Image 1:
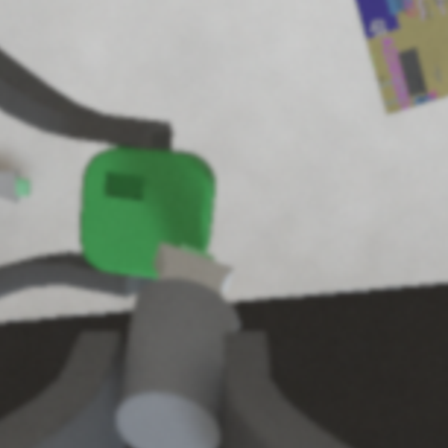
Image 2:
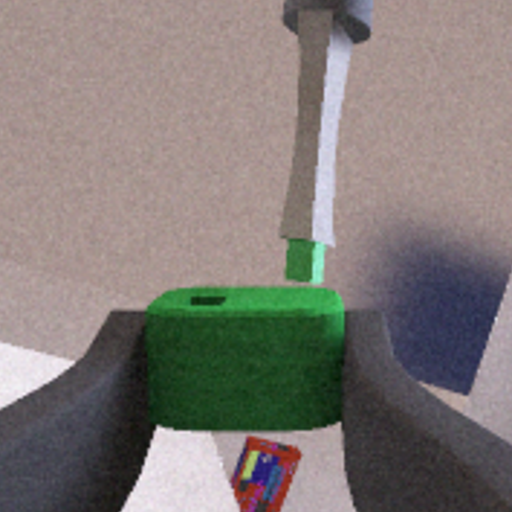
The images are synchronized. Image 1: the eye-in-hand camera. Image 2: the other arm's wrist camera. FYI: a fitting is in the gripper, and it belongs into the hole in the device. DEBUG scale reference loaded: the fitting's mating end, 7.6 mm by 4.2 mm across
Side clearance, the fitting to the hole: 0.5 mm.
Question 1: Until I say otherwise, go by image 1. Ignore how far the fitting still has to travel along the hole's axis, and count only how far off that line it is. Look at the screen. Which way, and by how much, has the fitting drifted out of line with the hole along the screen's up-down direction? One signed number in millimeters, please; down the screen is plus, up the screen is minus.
+15 mm
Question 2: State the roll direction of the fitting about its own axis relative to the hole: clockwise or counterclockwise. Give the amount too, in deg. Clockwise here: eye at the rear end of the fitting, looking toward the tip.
Clockwise, 13 degrees
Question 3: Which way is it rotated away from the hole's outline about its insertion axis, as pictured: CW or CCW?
CW
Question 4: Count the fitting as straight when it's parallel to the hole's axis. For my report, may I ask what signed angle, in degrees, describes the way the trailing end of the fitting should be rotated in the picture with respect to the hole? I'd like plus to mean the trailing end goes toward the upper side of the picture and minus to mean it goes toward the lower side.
+6°
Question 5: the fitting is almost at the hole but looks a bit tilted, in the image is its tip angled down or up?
its tip is angled up.
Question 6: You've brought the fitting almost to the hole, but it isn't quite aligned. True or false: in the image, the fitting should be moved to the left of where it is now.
True
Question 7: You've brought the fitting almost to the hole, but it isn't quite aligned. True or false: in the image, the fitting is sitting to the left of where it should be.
False
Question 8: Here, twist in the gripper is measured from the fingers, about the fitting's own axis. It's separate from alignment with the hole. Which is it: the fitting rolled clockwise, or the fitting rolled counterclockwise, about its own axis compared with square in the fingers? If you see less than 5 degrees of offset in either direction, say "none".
Clockwise
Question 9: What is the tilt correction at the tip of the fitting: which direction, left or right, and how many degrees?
Right, 5°
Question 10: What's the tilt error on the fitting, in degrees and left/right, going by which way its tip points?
5° left
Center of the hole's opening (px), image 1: [124, 186]
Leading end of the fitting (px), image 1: [195, 258]
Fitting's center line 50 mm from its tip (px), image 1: [182, 338]
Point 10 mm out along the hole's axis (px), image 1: [113, 190]
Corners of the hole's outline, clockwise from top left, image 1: [105, 171], [145, 176], [142, 201], [103, 196]
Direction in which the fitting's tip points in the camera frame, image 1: [0.03, -0.40, 0.92]
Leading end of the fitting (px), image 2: [303, 282]
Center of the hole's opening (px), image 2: [205, 300]
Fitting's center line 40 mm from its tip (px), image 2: [328, 15]
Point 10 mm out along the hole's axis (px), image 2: [203, 226]
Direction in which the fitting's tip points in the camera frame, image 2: [-0.09, 0.99, 0.12]
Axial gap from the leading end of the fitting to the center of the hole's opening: 1 mm
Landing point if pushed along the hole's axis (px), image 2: [303, 286]
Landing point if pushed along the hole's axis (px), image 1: [195, 258]
